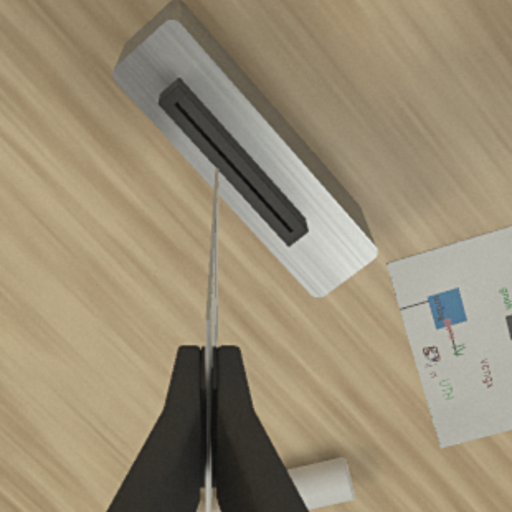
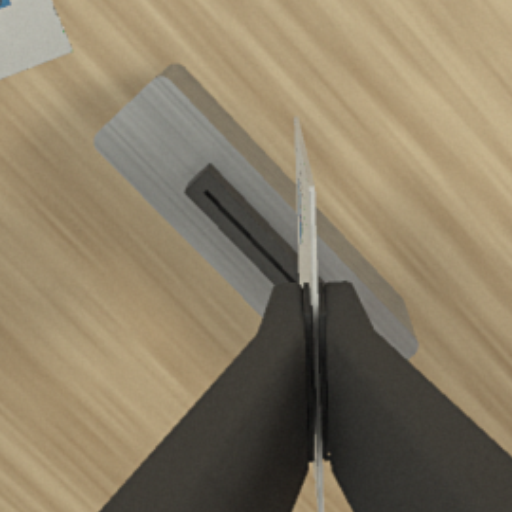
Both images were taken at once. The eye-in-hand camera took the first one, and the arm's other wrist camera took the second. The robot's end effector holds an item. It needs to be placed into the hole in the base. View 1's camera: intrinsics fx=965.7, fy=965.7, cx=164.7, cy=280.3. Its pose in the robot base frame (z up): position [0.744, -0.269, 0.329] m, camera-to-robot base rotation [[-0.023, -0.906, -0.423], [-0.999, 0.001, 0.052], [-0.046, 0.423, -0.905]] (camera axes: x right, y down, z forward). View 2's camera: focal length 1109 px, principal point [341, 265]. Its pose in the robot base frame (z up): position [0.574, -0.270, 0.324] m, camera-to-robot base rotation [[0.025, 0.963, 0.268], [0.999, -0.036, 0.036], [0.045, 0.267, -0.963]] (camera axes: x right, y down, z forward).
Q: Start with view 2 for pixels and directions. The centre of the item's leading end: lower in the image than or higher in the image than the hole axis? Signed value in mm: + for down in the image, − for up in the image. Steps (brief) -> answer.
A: Tip at [299, 235], hole at [278, 267]
Gap along the axis ≈ 31.3 mm
Pushed straight in, it lands at [298, 206]
Its miss has a component of 60.9 px up in the image
Scale that way ≈ 3.79 px/mm
Offset = 60.9 / 3.79 = 16.1 mm
Answer: -16.1

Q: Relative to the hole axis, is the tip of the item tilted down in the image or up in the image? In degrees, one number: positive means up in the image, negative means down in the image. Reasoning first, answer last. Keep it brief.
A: Tip at [299, 235]
50 mm back along its center line: [308, 296]
If it were straight, that would be at [302, 301]
The difference has a component of 4.6 px up in the image
At about 5.21 px/mm, that's 4.6 / 5.21 = 0.9 mm
Its rear end leans asin(0.9 / 50) = 1° that way, so its tip points down in the image
Answer: -1

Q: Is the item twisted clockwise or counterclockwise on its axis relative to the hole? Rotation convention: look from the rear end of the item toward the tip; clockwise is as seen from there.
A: Clockwise

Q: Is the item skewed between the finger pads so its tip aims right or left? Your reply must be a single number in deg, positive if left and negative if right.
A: +1

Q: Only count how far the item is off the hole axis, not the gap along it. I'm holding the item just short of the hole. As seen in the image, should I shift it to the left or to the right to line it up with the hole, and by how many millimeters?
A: To the left, 5.3 mm

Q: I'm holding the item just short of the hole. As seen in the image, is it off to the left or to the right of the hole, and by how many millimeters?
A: To the right, 5.3 mm

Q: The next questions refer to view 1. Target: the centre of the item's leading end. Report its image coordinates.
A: [216, 259]

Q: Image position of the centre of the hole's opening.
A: [235, 169]

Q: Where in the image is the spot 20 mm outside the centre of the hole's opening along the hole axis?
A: [236, 191]

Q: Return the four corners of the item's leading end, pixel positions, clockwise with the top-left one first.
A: [215, 172], [218, 172], [217, 338], [214, 338]

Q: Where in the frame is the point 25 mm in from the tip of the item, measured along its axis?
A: [214, 299]

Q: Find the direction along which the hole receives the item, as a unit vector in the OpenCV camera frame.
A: [0.05, -0.42, 0.90]

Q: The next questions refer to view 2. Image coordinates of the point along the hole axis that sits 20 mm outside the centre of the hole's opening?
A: [277, 289]

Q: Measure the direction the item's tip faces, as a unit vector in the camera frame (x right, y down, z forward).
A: [-0.07, -0.25, 0.97]

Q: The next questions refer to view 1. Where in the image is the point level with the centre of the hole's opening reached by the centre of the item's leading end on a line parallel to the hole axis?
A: [216, 218]
